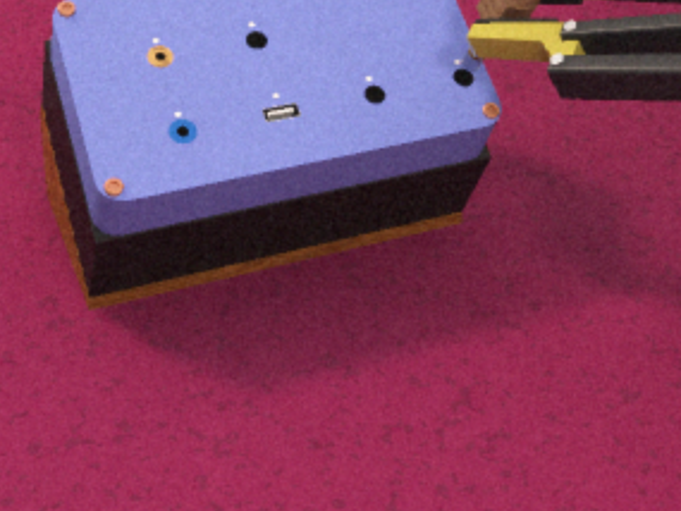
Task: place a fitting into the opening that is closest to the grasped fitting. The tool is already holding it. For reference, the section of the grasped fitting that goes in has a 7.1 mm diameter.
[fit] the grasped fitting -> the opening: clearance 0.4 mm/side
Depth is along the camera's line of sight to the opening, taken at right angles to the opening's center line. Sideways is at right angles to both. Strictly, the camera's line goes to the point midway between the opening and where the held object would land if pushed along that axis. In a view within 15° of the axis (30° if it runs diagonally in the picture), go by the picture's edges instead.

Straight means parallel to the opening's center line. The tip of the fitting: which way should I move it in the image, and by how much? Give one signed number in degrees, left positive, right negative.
-5°
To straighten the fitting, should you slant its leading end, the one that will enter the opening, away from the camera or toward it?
away
